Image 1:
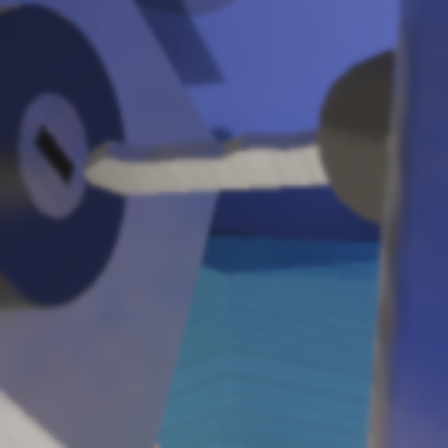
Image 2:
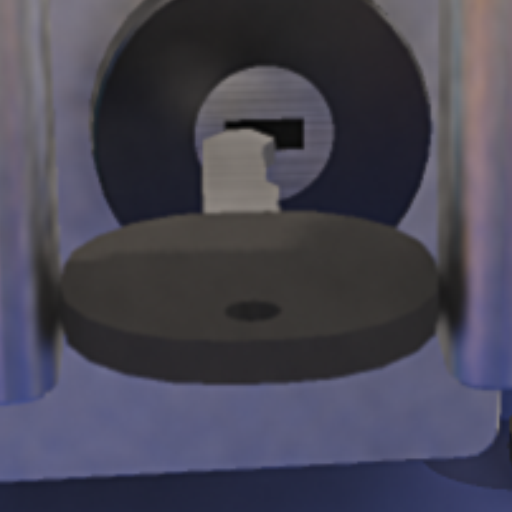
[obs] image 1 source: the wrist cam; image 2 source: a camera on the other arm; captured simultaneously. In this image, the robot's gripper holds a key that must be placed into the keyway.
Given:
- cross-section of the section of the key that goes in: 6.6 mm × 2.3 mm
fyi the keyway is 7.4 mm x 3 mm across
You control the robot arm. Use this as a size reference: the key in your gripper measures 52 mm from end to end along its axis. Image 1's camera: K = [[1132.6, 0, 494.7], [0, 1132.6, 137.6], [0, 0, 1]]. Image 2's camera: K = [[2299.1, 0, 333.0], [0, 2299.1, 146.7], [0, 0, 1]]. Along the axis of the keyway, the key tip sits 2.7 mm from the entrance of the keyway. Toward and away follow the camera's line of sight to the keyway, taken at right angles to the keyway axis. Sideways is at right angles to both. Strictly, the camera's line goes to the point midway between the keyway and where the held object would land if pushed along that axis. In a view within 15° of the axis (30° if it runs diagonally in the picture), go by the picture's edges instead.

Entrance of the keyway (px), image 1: (55, 155)
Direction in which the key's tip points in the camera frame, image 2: [-0.06, -0.29, 0.96]
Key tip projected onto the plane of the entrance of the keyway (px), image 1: (66, 170)
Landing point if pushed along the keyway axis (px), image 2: (236, 134)
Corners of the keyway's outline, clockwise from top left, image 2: (223, 120), (304, 117), (304, 149), (224, 152)
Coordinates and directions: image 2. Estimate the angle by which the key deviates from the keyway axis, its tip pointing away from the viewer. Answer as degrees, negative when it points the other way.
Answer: 0
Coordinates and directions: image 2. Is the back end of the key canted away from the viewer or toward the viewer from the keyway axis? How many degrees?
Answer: 0°
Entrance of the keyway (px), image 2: (264, 134)
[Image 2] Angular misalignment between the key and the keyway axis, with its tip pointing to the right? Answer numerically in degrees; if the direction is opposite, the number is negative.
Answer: +6
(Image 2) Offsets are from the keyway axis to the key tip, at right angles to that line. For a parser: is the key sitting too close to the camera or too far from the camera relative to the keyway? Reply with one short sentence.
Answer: It is too close to the camera.
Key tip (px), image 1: (89, 168)
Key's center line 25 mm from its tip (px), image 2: (246, 232)
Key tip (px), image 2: (240, 141)
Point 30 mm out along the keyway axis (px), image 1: (336, 131)
